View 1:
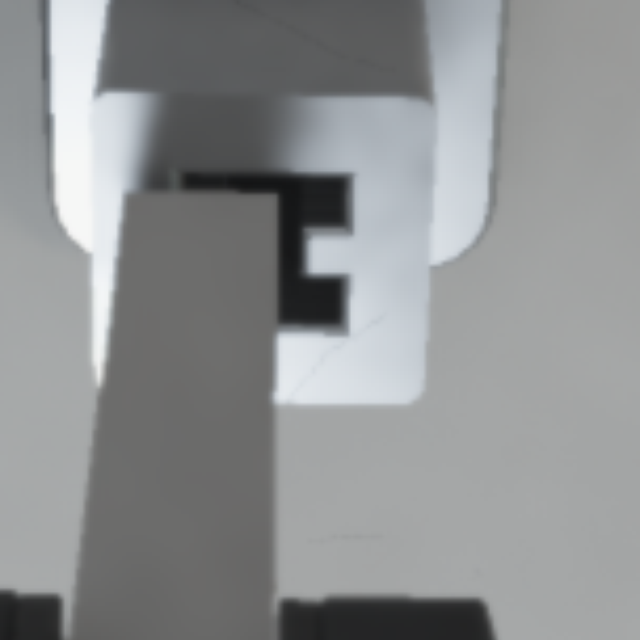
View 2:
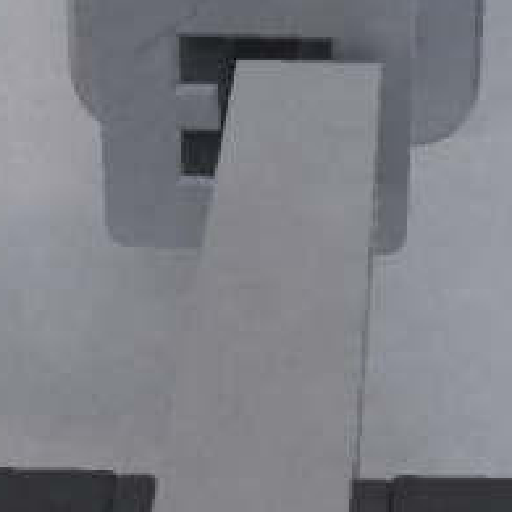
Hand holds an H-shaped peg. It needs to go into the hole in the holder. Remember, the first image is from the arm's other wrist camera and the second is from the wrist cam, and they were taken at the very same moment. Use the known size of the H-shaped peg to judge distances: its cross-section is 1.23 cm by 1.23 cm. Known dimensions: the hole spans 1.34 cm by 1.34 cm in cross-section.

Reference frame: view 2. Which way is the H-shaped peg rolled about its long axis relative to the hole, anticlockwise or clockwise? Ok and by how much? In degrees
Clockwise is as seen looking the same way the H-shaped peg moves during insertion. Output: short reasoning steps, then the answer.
Across its tip, its midline runs from [238, 125] to [379, 129]
Matched to the hole, that would run from [238, 125] to [379, 130]
So it's rolled about 0°
Answer: 0°
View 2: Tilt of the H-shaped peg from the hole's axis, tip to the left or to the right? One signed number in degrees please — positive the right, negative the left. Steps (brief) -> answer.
Tip at [308, 127]
50 mm back along its center line: [271, 431]
If it were straight, that would be at [271, 431]
The difference has a component of 0.0 px to the right
At about 14.17 px/mm, that's 0.0 / 14.17 = 0.0 mm
Its rear end leans asin(0.0 / 50) = 0° that way
Answer: 0
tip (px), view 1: [201, 262]
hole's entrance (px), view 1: [261, 254]
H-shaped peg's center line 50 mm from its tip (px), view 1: [179, 609]
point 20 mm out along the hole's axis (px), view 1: [259, 374]
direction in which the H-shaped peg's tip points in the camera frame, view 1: [-0.01, -0.58, 0.81]
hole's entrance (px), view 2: [255, 112]
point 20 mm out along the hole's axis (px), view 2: [237, 216]
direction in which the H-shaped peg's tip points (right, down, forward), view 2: [0.03, -0.58, 0.82]
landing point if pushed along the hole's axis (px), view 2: [310, 116]
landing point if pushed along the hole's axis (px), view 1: [202, 250]
